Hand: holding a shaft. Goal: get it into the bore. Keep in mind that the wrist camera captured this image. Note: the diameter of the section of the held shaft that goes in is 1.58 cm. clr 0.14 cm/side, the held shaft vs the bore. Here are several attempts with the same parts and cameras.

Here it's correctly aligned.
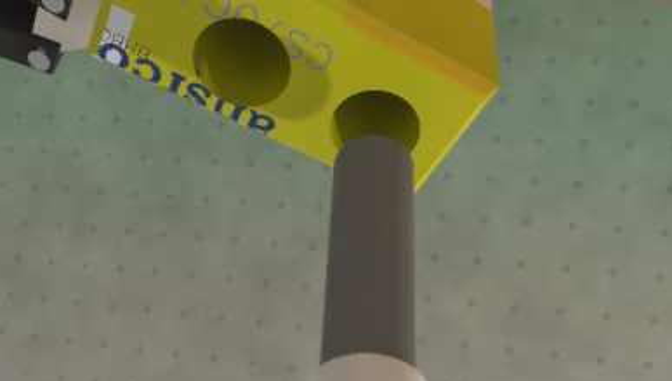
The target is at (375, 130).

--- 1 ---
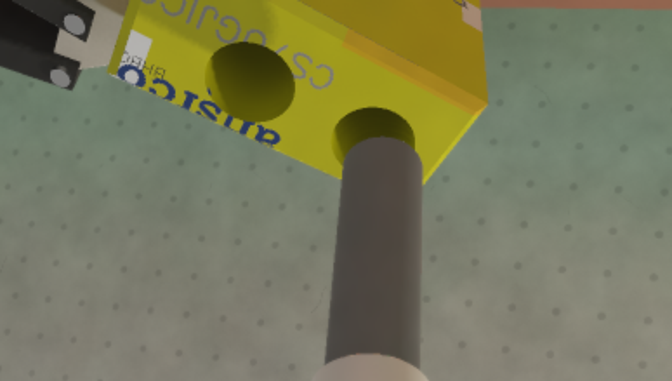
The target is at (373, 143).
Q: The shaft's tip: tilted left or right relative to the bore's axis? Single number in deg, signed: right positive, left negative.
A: 1
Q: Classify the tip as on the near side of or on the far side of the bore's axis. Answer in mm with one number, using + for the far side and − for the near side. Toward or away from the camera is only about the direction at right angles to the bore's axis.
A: -10
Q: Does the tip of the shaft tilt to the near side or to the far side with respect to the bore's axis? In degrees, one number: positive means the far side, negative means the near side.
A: 0
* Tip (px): (382, 170)
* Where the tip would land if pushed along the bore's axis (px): (384, 106)
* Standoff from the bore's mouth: 20 mm

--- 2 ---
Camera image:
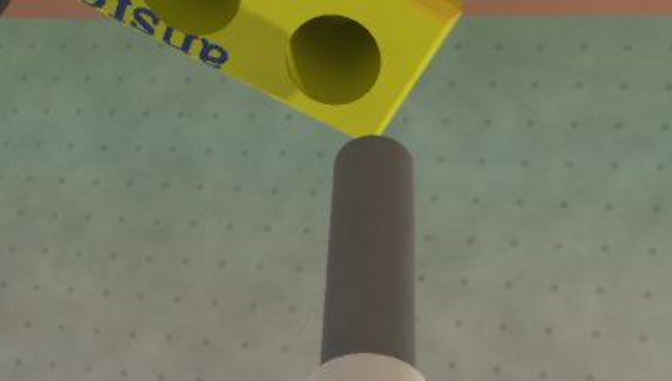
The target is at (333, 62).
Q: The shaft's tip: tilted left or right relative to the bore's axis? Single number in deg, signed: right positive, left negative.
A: 0
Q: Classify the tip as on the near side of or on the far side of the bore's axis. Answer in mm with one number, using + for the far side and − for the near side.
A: 13
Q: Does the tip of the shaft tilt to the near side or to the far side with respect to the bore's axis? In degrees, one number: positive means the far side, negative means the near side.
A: -3
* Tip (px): (373, 168)
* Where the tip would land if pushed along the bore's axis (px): (374, 122)
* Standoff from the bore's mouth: 15 mm

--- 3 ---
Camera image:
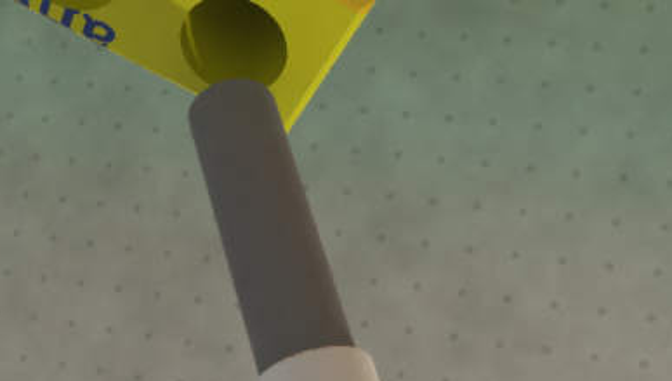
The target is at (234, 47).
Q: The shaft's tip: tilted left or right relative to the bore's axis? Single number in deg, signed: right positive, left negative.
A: -21
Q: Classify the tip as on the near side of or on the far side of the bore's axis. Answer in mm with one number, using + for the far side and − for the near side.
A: 7
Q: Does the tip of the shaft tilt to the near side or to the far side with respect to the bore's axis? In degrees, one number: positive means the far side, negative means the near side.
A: -6
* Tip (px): (232, 113)
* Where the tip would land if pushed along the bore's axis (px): (237, 84)
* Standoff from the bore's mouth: 8 mm

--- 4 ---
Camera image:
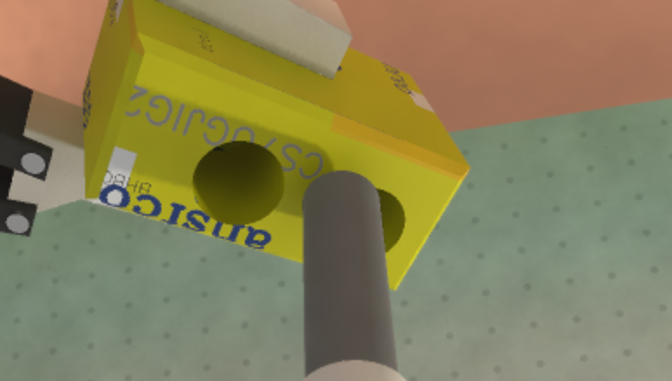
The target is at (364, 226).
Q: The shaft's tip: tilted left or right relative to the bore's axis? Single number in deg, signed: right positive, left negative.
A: 12
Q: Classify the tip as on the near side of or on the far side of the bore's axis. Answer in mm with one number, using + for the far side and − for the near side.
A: -10
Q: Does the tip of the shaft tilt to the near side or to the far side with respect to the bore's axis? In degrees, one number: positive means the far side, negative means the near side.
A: -1
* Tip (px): (341, 204)
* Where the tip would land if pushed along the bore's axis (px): (336, 193)
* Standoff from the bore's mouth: 4 mm

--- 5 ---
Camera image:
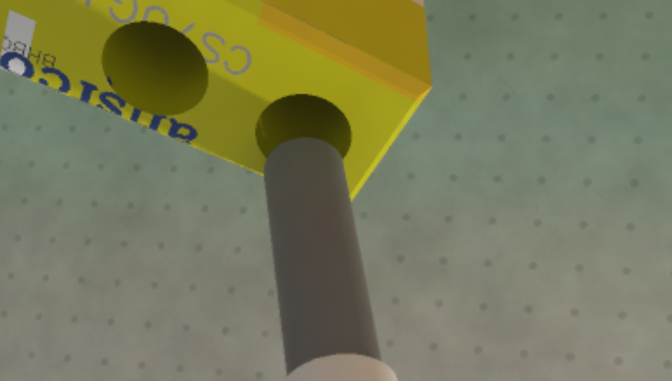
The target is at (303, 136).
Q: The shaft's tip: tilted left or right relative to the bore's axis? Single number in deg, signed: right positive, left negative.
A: -7
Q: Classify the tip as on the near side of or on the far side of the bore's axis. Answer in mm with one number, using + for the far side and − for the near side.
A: 5
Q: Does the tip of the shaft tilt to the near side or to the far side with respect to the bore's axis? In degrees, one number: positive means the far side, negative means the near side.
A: 1
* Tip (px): (303, 171)
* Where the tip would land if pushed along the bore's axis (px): (304, 158)
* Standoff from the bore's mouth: 4 mm

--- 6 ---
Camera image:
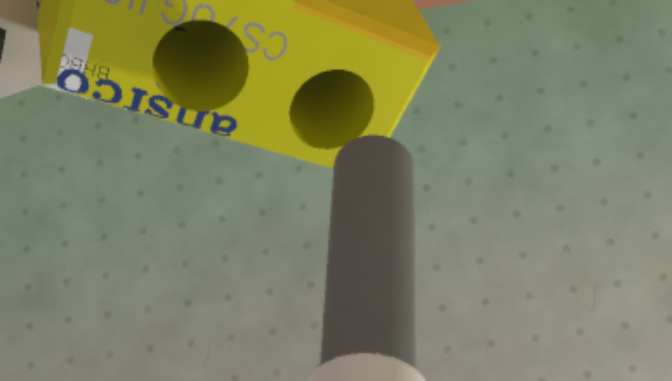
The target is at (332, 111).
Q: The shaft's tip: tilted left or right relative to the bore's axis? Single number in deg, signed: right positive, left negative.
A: 17
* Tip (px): (373, 168)
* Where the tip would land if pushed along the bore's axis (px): (345, 104)
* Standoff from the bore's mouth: 22 mm

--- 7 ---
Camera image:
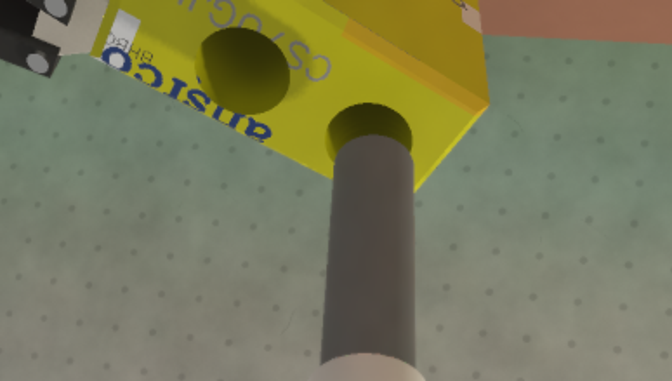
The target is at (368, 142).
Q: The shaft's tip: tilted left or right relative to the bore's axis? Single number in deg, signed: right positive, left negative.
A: 1
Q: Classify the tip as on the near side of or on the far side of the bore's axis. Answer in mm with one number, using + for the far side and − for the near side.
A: -4
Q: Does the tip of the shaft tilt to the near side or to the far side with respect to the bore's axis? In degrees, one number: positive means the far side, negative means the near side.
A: -2
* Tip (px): (373, 168)
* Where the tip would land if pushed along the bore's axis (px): (374, 124)
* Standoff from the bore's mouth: 14 mm
